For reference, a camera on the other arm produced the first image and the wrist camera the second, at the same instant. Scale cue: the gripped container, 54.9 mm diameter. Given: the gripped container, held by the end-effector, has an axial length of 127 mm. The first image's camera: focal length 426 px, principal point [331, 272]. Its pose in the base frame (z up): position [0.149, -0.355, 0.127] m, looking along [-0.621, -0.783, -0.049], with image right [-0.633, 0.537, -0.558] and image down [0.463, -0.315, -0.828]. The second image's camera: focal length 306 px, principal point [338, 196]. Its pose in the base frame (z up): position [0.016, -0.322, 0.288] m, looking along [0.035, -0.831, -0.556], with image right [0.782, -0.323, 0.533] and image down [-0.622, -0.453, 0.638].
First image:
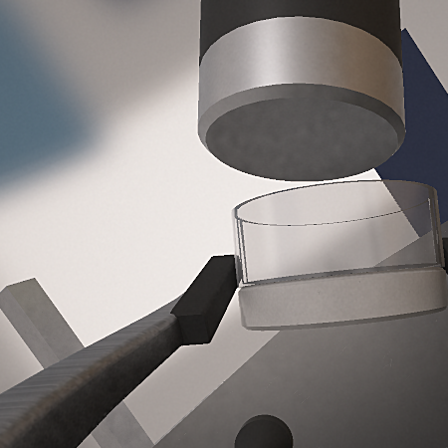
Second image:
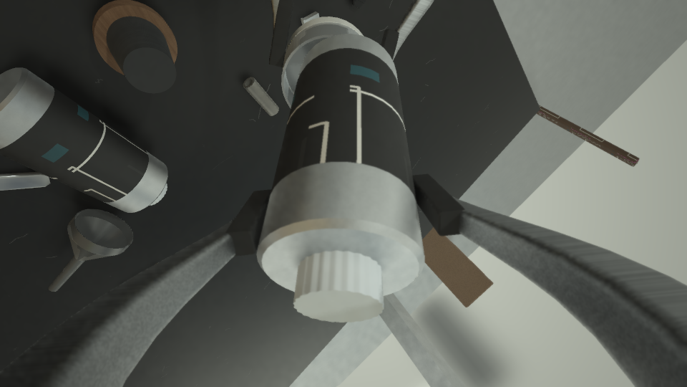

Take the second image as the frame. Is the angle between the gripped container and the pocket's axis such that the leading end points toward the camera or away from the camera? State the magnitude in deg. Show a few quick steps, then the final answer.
If it were straight, the gripped container would be seen about 26° from end-on
It's seen about 30° from end-on
Its tail end leans 30 - 26 = 4° away from the camera, so its leading end points toward the camera
So: 4° toward

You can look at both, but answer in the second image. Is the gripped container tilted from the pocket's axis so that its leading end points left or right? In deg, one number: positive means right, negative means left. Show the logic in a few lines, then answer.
Leading end at [347, 82]
50 mm back along its center line: [345, 140]
If it were straight, that would be at [356, 133]
The difference has a component of 12.3 px left
At about 2.18 px/mm, that's 12.3 / 2.18 = 5.6 mm
Its tail end leans asin(5.6 / 50) = 6° that way, so its leading end points right
So: 6

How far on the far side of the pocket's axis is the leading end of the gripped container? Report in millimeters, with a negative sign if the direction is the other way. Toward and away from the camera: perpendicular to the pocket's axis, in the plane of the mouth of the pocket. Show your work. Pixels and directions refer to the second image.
The second image: leading end at [347, 82], pocket at [330, 86]
The first image: leading end at [303, 148], pocket at [333, 207]
Let g be the gap along the axis, d the offset away from the second image's camera, and s the offset to the right in the second image
s ≈ 10.6 mm
In the second image it looks -0.9 mm out along the axis: 0.45 g + 0.89 d - 0.05 s = -0.9
In the first image it looks 16.5 mm out along the axis: 0.98 g - 0.17 d + 0.08 s = 16.5
Solving: g = 14.6 mm, d = -7.8 mm
So: -7.8

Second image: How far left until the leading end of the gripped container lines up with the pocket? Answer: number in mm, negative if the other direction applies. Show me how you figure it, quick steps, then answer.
Leading end at [347, 82], pocket at [330, 86]
Gap along the axis ≈ 14.6 mm
Pushed straight in, it lands at [345, 71]
Its miss has a component of 17.4 px right
Scale that way ≈ 1.64 px/mm
Offset = 17.4 / 1.64 = 10.6 mm
So: 10.6
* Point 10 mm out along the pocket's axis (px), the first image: [330, 174]
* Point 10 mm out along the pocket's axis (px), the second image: [330, 93]
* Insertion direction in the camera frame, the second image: [-0.06, -0.72, 0.69]
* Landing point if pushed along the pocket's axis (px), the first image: [308, 202]

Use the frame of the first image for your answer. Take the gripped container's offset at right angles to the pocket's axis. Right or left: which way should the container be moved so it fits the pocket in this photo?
right

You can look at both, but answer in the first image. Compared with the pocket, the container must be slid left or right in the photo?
Right
